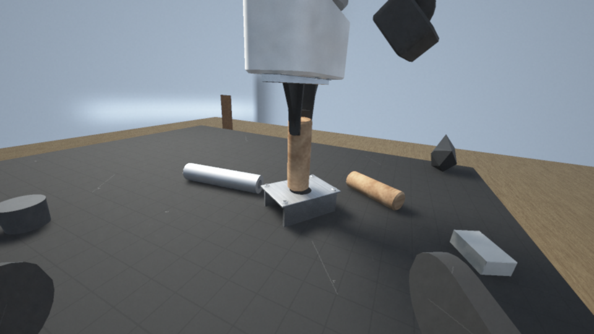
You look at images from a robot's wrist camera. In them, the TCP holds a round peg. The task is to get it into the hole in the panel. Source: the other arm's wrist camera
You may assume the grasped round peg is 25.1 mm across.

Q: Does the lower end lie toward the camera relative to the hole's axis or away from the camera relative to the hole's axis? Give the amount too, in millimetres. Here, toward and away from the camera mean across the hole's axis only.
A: Can't tell exactly from this view: probably between 4.0 mm toward and 7.0 mm away. A closer look or another angle would help.
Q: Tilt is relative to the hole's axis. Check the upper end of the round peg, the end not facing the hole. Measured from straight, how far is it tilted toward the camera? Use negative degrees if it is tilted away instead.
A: 4.4°
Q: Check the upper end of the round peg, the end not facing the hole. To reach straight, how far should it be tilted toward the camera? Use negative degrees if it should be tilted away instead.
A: -4.4°
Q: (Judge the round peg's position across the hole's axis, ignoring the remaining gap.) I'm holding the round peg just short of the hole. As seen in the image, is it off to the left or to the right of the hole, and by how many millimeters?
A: To the left, 3.1 mm
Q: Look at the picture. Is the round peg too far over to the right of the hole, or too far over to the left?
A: left
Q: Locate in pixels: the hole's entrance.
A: (300, 189)
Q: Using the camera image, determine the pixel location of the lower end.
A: (298, 186)
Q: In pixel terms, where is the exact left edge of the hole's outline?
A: (289, 188)
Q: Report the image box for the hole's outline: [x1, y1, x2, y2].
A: [289, 184, 311, 194]
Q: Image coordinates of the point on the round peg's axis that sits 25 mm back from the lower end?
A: (298, 167)
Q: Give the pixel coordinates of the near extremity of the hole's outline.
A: (300, 194)
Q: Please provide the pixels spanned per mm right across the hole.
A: 0.9
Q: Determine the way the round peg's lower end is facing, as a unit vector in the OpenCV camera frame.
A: [-0.03, 0.91, 0.42]
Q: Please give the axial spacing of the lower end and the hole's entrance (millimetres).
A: 1.7
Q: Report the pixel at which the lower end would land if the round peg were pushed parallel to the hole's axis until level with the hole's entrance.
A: (297, 188)
